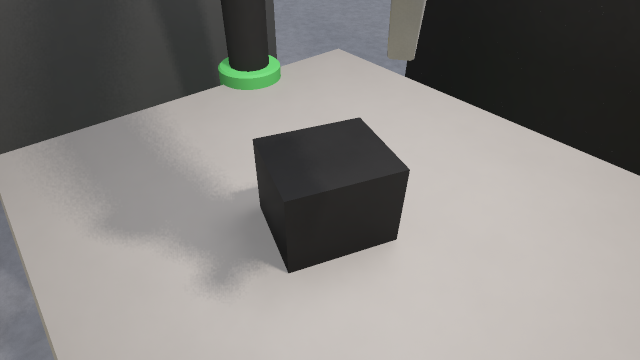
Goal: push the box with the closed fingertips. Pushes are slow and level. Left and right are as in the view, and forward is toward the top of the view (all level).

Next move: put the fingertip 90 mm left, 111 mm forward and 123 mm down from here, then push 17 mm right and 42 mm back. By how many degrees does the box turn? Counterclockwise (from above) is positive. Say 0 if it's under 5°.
24
